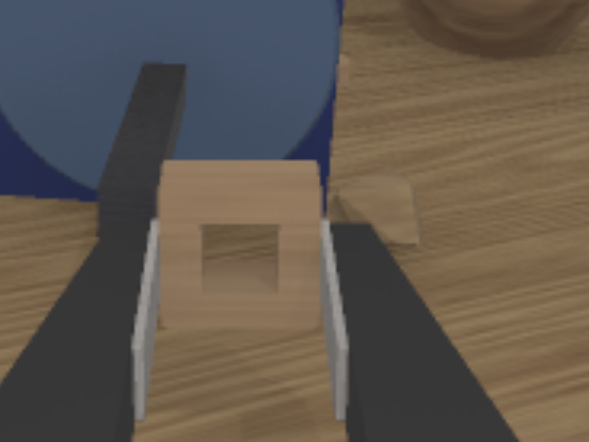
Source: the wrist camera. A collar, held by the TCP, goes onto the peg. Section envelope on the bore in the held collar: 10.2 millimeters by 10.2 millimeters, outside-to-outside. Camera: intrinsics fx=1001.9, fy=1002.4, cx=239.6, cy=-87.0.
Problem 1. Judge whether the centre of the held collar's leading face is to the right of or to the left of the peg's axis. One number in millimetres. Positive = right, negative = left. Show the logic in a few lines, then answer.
Leading end at (240, 227), peg at (125, 214)
Gap along the axis ≈ 1.6 mm
Pushed straight on, it lands at (240, 221)
Its miss has a component of 114.1 px right
Scale that way ≈ 7.13 px/mm
Offset = 114.1 / 7.13 = 16.0 mm
Answer: 16.0
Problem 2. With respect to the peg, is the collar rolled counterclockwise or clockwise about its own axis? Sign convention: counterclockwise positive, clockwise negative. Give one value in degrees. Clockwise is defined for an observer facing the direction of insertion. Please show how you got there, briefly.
Across its leading end, its midline runs from (163, 227) to (316, 227)
Matched to the peg, that would run from (163, 224) to (316, 231)
So it's rolled about 3° counterclockwise
Answer: 3
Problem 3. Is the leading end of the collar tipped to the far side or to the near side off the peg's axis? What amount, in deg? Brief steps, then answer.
If it were straight, the collar would be seen about 31° from end-on
It's seen about 32° from end-on
Its tail end leans 32 - 31 = 1° to the far side, so its leading end points to the near side
Answer: 1° to the near side
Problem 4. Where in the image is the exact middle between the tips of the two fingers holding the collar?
(240, 250)
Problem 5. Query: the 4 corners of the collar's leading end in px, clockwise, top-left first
(162, 158), (317, 158), (315, 294), (165, 294)
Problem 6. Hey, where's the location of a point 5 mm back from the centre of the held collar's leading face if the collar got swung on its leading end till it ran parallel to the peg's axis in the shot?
(238, 248)
